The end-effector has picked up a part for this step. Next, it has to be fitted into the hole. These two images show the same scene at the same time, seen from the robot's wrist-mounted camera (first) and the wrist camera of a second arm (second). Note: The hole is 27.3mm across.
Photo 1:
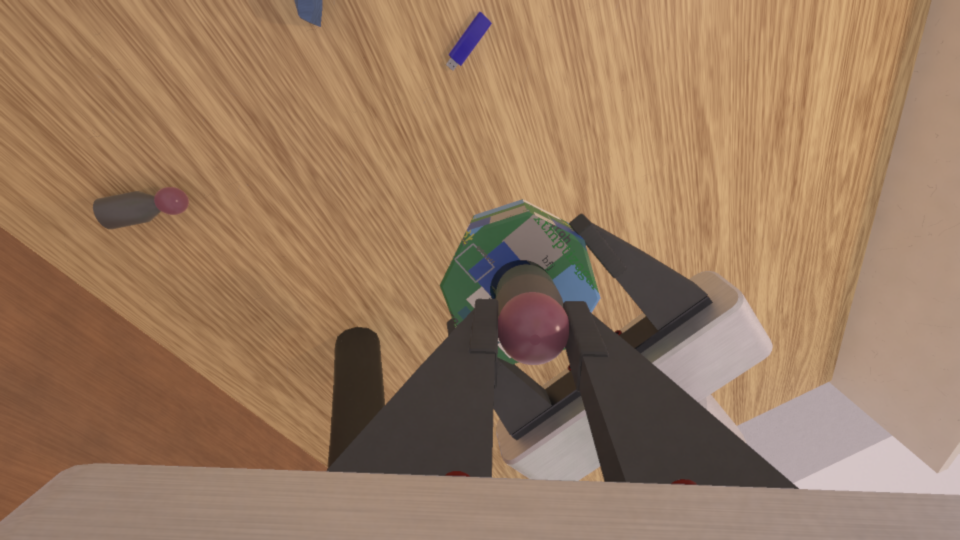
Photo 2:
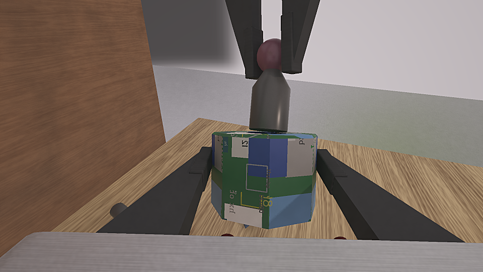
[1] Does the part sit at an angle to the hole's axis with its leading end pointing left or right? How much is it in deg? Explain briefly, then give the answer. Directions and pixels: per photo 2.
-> Leading end at (267, 130)
50 mm back along its center line: (273, 56)
If it were straight, that would be at (269, 53)
The difference has a component of 4.1 px right
At about 1.53 px/mm, that's 4.1 / 1.53 = 2.7 mm
Its rear end leans asin(2.7 / 50) = 3° that way, so its leading end points left
Final answer: Left, 3 degrees

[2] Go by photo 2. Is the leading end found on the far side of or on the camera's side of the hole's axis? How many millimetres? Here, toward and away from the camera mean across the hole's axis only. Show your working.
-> Photo 2: leading end at (267, 130), hole at (266, 132)
Photo 1: leading end at (525, 293), hole at (521, 290)
Let g be the gap along the axis, d the offset away from photo 2's camera, and s the offset to the right in photo 2
s ≈ 1.0 mm
In photo 2 it looks 1.4 mm out along the axis: 1.0 g + 0.04 d = 1.4
In photo 1 it looks 1.6 mm out along the axis: 0.32 g - 0.84 d - 0.44 s = 1.6
Solving: g = 1.5 mm, d = -1.9 mm
Final answer: Camera's side, 1.9 mm

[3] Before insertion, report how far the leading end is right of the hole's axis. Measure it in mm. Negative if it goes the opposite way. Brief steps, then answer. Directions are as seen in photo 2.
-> Leading end at (267, 130), hole at (266, 132)
Gap along the axis ≈ 1.4 mm
Pushed straight in, it lands at (267, 133)
Its miss has a component of 1.5 px right
Scale that way ≈ 1.51 px/mm
Offset = 1.5 / 1.51 = 1.0 mm
Final answer: 1.0

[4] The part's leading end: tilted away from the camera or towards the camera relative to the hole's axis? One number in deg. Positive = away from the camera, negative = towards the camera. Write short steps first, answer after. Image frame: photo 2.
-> If it were straight, the part would be seen about 88° from end-on
It's seen about 93° from end-on
Its rear end leans 93 - 88 = 5° away from the camera, so its leading end points towards the camera
Final answer: -5
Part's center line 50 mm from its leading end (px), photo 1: (532, 328)
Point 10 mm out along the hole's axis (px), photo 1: (522, 297)
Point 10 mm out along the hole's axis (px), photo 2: (266, 117)
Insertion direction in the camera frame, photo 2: [-0.02, 1.00, 0.05]
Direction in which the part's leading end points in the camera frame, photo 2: [-0.08, 1.00, -0.03]
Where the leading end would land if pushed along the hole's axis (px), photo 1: (525, 292)

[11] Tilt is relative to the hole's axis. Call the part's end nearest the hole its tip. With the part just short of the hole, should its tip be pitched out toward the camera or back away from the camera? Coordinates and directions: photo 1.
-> Out toward the camera

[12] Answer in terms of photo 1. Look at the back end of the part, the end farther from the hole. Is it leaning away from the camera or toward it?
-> Toward it

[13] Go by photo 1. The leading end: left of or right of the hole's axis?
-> Right
